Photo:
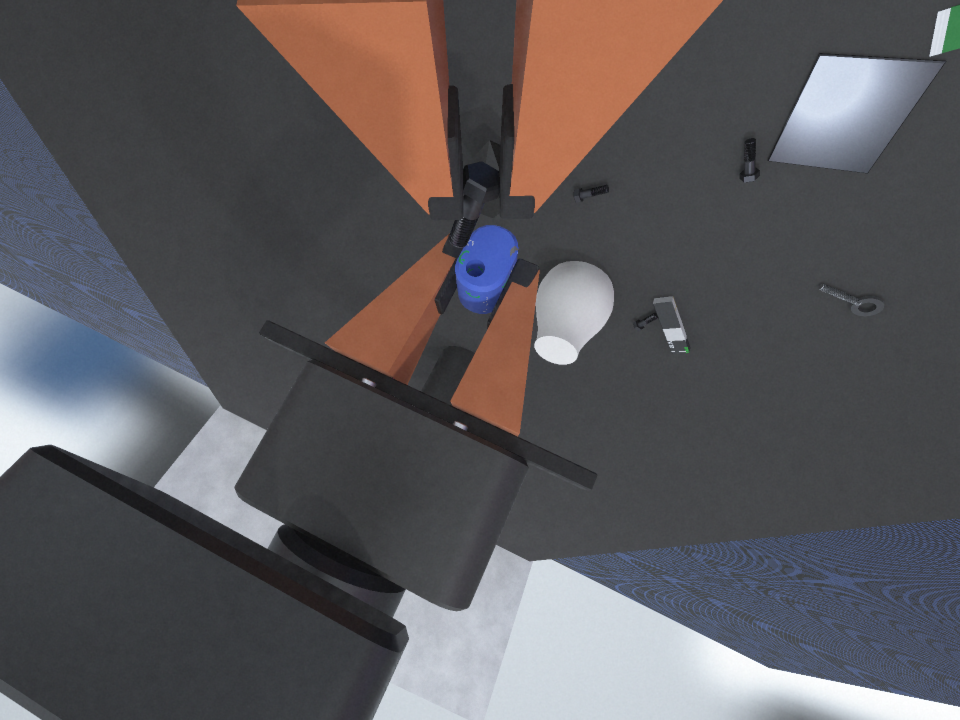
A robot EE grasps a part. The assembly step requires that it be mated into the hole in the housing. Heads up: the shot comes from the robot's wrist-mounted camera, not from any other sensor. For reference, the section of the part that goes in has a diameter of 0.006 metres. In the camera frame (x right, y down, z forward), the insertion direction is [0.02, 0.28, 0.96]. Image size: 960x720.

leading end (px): (457, 240)
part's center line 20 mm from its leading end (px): (478, 188)
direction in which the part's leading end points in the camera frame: [-0.30, 0.44, 0.85]
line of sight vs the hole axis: 27.9°
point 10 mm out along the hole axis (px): (474, 253)
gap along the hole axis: 23 mm
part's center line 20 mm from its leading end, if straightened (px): (453, 197)
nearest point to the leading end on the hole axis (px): (473, 230)
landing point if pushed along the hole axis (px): (461, 276)

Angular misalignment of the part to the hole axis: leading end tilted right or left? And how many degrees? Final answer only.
left, 19.2°

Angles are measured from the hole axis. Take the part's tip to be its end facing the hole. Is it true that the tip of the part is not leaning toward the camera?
No

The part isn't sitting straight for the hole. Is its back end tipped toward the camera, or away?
Away

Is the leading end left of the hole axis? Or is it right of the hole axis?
left

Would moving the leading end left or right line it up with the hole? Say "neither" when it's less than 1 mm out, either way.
right
